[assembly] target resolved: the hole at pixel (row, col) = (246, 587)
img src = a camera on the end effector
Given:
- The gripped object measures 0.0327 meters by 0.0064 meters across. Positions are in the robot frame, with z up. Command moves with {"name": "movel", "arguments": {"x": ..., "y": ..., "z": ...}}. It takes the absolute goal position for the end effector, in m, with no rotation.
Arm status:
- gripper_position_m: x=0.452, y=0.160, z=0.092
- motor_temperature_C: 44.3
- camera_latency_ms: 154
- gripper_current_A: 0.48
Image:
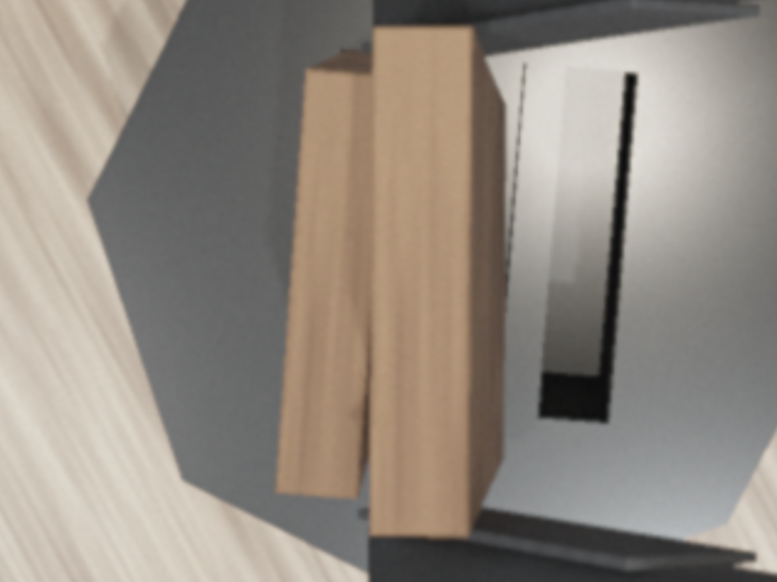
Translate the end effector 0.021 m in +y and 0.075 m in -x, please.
{"name": "movel", "arguments": {"x": 0.377, "y": 0.181, "z": 0.092}}
